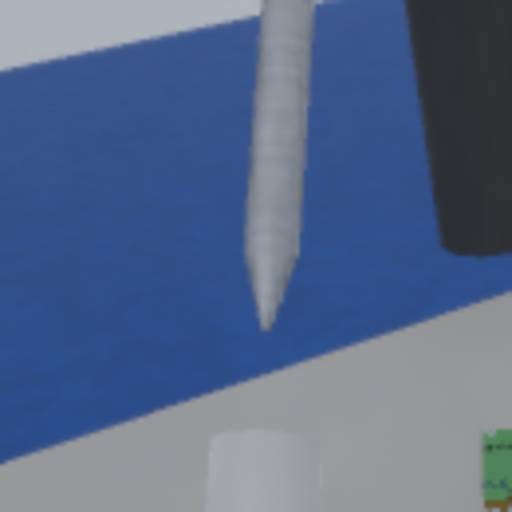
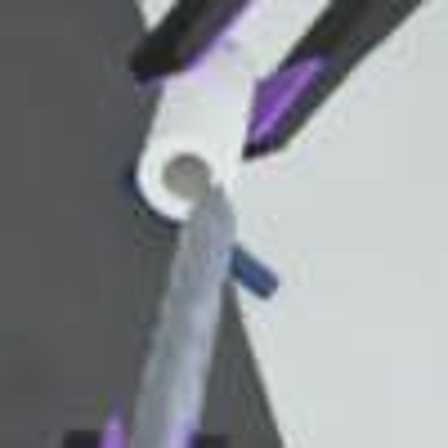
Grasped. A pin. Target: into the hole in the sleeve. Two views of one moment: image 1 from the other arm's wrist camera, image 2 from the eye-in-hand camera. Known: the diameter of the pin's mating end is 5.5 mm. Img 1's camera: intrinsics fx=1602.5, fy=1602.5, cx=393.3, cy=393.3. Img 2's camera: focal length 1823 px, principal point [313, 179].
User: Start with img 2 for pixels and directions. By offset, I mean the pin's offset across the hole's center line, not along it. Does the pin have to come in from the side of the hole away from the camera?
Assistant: No

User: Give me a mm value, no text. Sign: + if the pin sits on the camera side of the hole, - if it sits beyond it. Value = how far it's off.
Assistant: 5

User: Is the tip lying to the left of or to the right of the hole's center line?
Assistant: right

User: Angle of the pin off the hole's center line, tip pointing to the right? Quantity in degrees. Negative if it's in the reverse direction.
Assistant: 0
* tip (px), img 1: [266, 330]
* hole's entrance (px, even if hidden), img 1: [267, 444]
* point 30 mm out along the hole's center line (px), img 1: [285, 166]
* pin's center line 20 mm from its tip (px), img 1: [278, 141]
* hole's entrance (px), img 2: [187, 176]
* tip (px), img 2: [219, 185]
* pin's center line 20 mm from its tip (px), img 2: [199, 271]
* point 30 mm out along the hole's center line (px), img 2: [153, 304]
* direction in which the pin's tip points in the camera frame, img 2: [0.05, -0.44, 0.90]
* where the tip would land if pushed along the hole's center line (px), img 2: [227, 147]
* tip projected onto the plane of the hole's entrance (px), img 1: [259, 428]

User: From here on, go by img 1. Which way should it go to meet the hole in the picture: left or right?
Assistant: Right

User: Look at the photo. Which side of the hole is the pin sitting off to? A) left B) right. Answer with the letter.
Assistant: A

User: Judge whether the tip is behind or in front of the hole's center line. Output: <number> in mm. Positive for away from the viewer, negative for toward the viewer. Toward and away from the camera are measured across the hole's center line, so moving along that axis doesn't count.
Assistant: -6

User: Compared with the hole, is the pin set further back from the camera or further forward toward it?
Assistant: Further forward
